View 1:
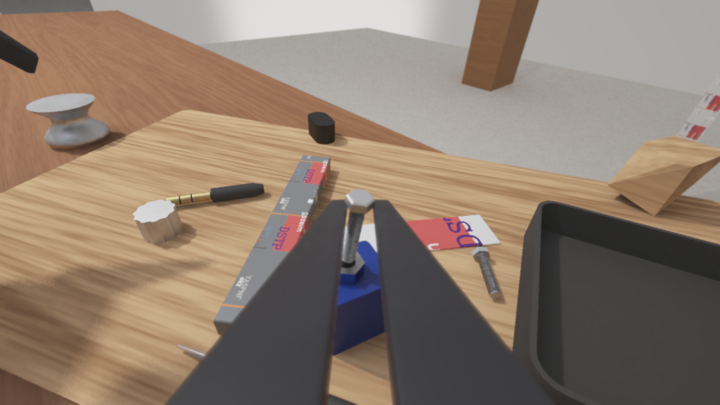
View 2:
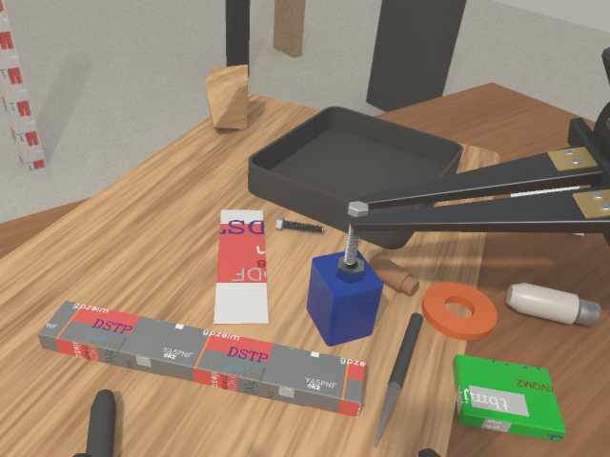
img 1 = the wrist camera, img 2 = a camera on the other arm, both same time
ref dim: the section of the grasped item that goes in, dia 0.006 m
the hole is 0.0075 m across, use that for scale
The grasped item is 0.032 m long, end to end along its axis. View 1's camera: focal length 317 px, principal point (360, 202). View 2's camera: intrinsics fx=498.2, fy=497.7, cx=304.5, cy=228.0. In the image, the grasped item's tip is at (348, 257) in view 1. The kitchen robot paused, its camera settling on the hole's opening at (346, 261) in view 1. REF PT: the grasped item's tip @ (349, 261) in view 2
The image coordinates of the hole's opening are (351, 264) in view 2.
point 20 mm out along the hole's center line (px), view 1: (347, 225)
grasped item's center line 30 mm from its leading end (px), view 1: (359, 201)
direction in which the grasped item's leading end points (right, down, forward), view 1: [-0.16, 0.79, 0.60]
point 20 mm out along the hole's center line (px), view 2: (356, 232)
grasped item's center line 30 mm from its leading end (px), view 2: (358, 209)
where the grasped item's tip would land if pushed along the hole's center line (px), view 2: (349, 263)
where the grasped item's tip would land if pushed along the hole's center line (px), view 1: (348, 259)
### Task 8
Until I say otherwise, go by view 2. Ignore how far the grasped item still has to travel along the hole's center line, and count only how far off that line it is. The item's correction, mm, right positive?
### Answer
1 mm
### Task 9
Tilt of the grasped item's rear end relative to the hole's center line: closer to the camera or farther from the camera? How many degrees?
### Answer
farther, 7 degrees
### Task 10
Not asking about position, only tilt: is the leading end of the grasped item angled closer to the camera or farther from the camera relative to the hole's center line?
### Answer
closer
